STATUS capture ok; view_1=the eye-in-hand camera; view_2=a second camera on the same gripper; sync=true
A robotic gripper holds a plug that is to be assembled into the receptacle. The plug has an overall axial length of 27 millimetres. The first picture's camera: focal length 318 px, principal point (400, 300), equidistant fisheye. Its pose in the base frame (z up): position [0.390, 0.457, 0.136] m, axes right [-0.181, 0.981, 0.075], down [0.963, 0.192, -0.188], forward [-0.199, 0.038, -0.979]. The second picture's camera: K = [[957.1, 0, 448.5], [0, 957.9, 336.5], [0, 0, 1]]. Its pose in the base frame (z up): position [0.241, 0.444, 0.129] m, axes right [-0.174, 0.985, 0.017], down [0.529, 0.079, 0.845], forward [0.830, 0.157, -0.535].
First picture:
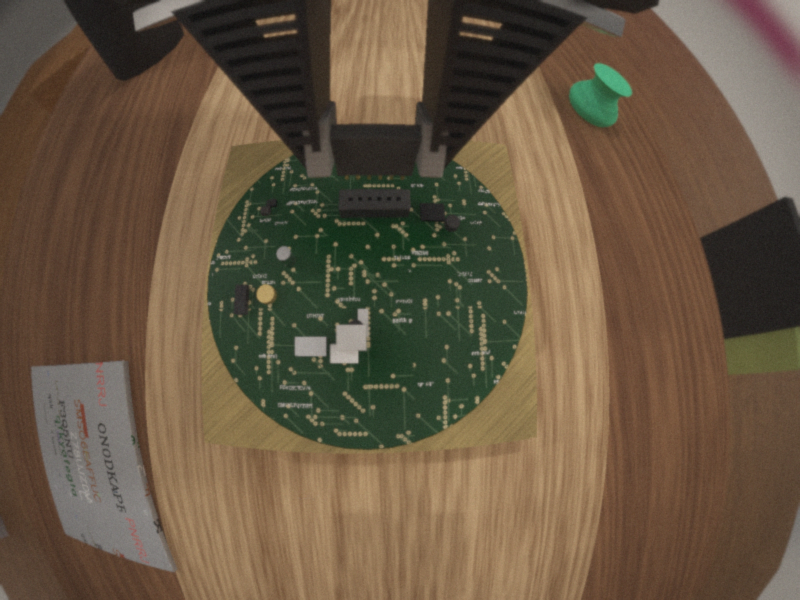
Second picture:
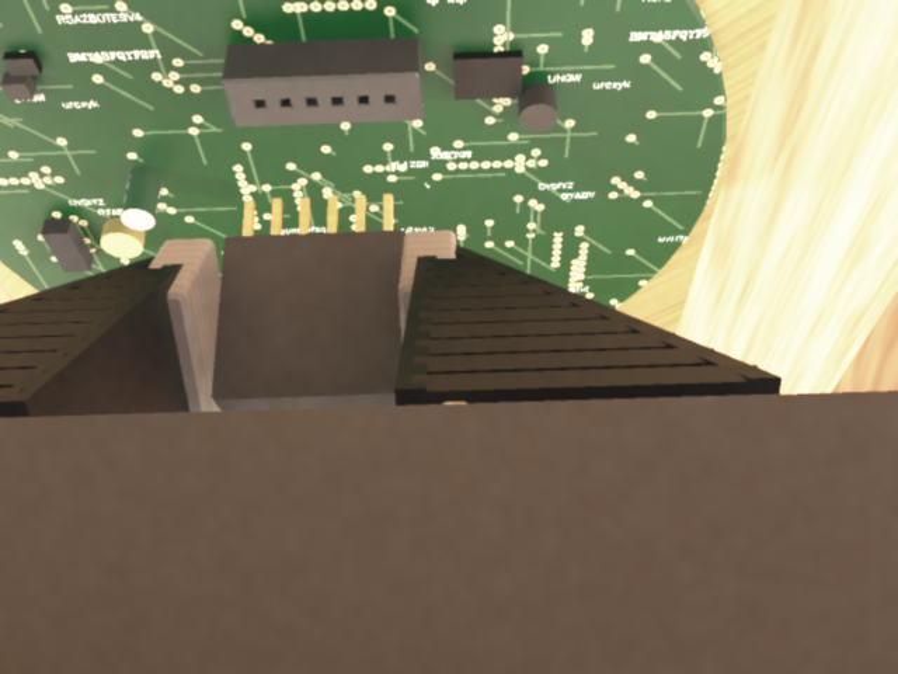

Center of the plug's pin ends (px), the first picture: (374, 177)
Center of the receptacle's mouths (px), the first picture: (374, 198)
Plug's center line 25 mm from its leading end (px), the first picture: (375, 135)
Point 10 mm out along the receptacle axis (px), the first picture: (374, 184)
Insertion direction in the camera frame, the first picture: [-0.07, 0.19, 0.98]
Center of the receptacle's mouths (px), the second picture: (324, 102)
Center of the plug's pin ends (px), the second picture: (319, 199)
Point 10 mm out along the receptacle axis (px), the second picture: (320, 158)
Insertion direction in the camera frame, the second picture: [-0.02, -0.84, 0.53]
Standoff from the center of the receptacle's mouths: 15.9 mm
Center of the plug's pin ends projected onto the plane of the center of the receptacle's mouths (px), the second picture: (325, 109)
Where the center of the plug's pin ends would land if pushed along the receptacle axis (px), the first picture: (374, 201)

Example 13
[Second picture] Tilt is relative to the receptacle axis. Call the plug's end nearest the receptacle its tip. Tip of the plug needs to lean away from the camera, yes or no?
Yes

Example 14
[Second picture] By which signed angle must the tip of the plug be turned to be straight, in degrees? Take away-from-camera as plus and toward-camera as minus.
+7.1°

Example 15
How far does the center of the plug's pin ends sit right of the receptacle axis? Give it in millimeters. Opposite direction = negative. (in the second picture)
+0.3

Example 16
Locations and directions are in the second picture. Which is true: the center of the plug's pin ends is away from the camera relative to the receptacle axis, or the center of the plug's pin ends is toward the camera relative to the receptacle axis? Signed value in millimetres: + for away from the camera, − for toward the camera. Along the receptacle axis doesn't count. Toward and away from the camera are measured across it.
+1.2
